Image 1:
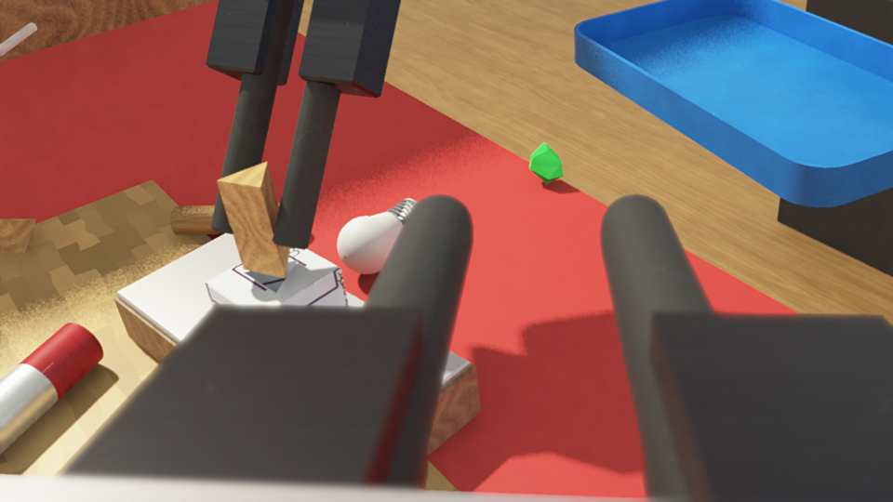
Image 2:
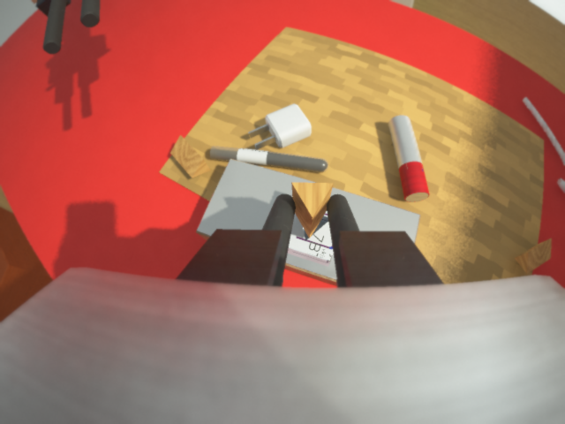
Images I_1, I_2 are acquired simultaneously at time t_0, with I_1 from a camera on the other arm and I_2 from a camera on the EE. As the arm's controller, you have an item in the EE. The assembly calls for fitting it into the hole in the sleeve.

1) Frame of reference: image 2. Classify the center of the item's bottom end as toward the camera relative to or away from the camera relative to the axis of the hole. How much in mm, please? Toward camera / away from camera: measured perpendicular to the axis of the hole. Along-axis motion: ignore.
toward, 0.1 mm

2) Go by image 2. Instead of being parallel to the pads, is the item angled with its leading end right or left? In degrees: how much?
left, 2°

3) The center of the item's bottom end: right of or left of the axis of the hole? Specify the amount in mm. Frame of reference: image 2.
left, 1.2 mm

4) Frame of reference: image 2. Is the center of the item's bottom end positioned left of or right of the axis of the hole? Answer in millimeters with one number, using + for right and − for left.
-1.2

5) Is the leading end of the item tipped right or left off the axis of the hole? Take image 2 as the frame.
left

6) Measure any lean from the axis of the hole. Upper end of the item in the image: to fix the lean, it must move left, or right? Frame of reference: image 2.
left

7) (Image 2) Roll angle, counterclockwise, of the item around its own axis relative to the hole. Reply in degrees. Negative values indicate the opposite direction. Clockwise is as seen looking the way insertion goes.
+18

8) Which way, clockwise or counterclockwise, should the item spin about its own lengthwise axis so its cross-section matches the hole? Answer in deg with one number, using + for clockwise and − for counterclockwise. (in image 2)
+18
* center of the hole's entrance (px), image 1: [272, 274]
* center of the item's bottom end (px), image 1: [273, 265]
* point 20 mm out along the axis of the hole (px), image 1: [259, 225]
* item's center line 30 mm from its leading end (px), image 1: [251, 187]
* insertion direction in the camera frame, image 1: [0.10, 0.82, 0.56]
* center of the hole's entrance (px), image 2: [312, 222]
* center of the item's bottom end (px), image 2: [309, 219]
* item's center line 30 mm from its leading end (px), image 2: [312, 197]
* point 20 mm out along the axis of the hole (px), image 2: [312, 208]
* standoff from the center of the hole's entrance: 4.1 mm
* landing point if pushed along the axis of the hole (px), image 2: [309, 222]
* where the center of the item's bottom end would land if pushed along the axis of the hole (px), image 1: [275, 275]
